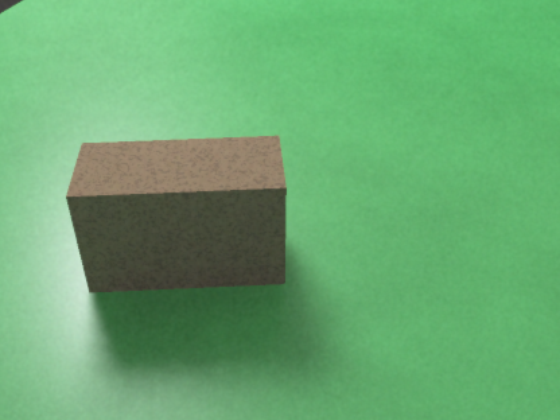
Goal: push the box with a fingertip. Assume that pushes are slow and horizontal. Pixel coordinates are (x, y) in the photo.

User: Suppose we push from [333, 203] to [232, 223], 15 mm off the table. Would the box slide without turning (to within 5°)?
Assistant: Yes.
